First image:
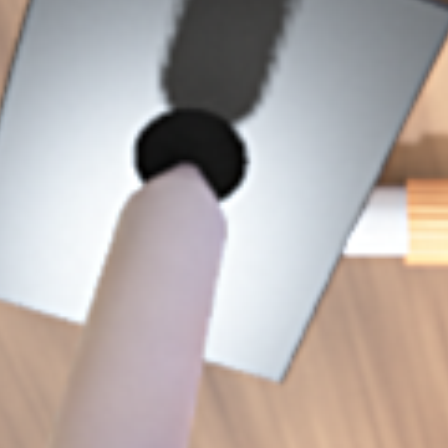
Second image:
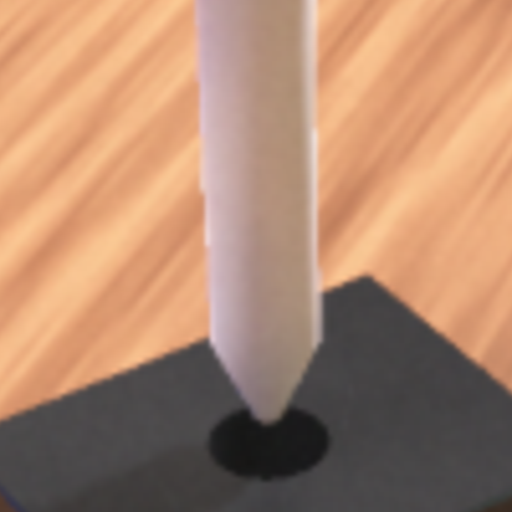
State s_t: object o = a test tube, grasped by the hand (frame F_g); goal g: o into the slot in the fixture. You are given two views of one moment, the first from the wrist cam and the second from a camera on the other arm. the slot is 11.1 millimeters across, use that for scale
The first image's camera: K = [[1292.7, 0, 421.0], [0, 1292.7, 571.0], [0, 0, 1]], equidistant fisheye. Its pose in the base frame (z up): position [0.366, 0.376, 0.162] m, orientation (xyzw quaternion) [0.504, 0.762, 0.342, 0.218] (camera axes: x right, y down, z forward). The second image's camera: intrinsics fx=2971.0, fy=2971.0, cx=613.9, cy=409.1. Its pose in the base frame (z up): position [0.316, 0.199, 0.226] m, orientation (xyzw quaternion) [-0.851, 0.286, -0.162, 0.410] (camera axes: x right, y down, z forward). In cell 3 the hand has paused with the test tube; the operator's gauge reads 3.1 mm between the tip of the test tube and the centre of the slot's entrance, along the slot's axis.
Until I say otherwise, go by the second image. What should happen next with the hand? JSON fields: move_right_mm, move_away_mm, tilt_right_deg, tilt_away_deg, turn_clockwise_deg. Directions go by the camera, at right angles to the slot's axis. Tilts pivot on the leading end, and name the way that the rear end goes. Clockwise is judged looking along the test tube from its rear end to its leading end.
{"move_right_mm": 0.0, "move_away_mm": -0.1, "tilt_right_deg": 0, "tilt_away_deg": 0, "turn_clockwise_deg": 0}
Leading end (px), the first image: (186, 176)
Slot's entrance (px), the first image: (190, 159)
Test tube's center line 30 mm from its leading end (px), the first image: (132, 384)
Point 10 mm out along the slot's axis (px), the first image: (175, 215)
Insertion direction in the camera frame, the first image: [-0.01, -0.74, 0.67]
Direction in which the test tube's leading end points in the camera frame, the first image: [-0.01, -0.74, 0.67]
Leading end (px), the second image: (267, 414)
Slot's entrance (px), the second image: (268, 441)
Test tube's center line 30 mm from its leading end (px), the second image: (258, 133)
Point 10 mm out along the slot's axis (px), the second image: (265, 353)
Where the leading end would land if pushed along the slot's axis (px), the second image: (268, 441)
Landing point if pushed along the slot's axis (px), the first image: (190, 159)
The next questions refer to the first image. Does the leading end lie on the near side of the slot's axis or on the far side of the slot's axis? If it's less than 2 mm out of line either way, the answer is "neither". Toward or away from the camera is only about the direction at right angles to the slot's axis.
neither
